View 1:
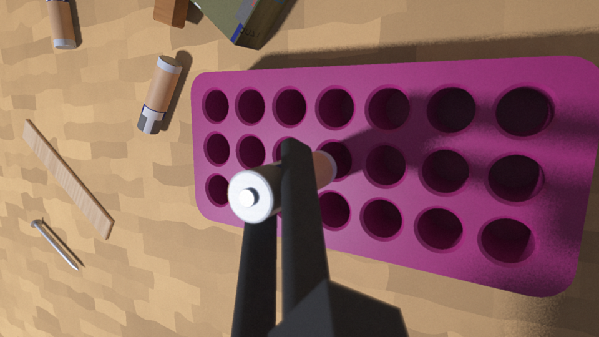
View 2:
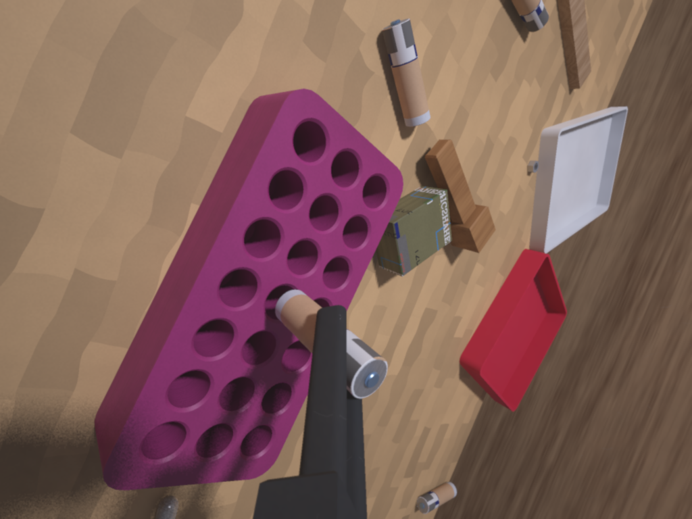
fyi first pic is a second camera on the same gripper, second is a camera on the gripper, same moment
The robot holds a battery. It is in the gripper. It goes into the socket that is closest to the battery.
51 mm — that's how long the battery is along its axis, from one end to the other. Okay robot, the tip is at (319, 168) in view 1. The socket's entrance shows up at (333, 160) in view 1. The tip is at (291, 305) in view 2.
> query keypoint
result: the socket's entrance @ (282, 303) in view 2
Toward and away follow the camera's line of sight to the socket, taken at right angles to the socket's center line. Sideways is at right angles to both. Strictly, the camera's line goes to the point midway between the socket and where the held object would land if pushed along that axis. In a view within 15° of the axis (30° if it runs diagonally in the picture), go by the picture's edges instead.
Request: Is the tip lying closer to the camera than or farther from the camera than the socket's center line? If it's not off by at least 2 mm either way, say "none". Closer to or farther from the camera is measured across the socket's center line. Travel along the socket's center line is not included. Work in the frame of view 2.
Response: closer
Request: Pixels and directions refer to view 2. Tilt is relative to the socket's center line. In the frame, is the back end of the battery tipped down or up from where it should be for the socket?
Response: down
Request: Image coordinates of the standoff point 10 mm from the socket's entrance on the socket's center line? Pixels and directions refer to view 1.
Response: (322, 164)
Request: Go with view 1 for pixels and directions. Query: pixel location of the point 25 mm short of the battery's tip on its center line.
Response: (291, 180)
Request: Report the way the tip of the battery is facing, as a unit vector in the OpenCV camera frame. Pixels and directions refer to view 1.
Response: [0.42, -0.15, 0.89]
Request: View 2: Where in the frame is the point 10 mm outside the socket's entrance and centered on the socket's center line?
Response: (295, 312)
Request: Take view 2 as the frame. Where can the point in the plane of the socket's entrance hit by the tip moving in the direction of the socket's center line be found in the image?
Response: (280, 298)
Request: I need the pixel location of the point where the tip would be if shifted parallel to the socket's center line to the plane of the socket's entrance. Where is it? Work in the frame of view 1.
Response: (328, 165)
